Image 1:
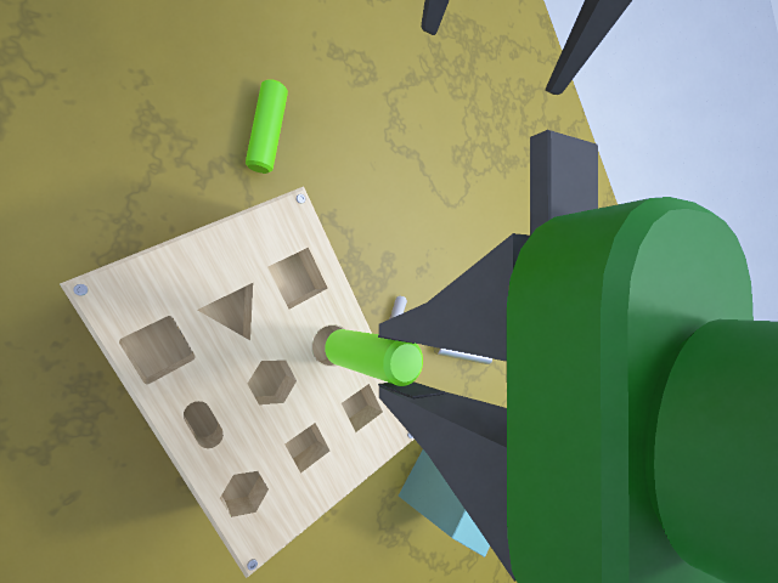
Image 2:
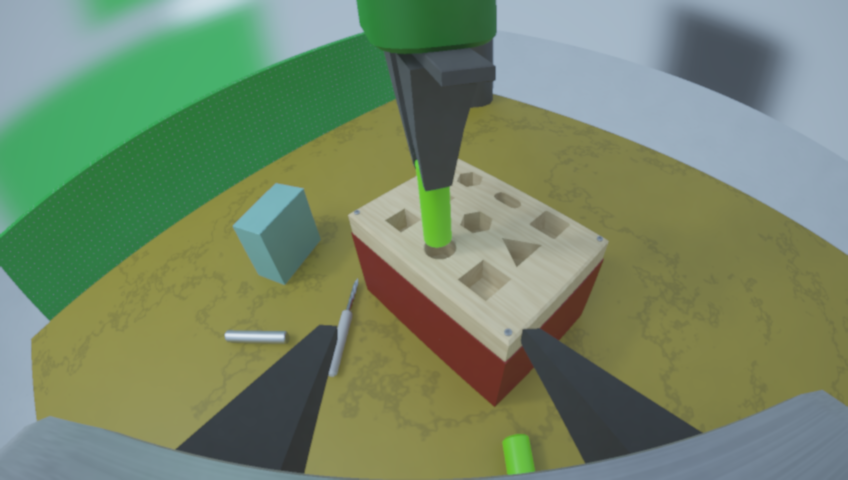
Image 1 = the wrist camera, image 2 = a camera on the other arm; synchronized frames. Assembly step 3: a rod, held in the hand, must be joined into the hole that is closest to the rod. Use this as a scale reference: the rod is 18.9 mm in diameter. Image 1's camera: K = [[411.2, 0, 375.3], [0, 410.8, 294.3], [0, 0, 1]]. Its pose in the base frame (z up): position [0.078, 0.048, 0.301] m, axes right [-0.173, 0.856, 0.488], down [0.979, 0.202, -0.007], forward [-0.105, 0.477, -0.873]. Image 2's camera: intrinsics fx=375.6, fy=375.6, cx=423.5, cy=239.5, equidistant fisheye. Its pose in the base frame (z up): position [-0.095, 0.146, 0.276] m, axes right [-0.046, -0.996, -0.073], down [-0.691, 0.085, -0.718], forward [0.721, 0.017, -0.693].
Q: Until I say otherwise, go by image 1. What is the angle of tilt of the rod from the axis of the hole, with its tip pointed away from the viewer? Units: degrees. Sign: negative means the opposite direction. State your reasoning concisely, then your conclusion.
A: If it were straight, the rod would be seen about 25° from end-on
It's seen about 25° from end-on
Its rear end leans 25 - 25 = 0°
Answer: 0
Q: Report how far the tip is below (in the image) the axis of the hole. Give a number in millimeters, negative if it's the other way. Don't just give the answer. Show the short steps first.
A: Tip at (340, 346), hole at (331, 345)
Gap along the axis ≈ 7.9 mm
Pushed straight in, it lands at (334, 345)
Its miss has a component of 0.7 px toward the top of the picture
Scale that way ≈ 1.86 px/mm
Offset = 0.7 / 1.86 = 0.4 mm
Answer: -0.4
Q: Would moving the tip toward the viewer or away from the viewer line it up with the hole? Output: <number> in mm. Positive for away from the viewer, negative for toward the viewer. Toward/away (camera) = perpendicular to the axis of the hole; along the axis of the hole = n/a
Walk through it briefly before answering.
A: Image 1: tip at (340, 346), hole at (331, 345)
Image 2: tip at (437, 239), hole at (440, 247)
Let g be the gap along the axis, d the offset away from image 1's camera, and s the offset downward in image 1
s ≈ -0.4 mm
In image 1 it looks 4.4 mm out along the axis: 0.41 g + 0.91 d = 4.4
In image 2 it looks 5.3 mm out along the axis: 0.71 g + 0.03 d + 0.71 s = 5.3
Solving: g = 7.8 mm, d = 1.3 mm
Answer: -1.3
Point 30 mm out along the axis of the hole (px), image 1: (356, 351)
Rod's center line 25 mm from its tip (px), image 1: (362, 352)
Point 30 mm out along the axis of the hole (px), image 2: (438, 213)
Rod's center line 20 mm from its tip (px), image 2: (436, 216)
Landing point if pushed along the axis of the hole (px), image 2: (438, 247)
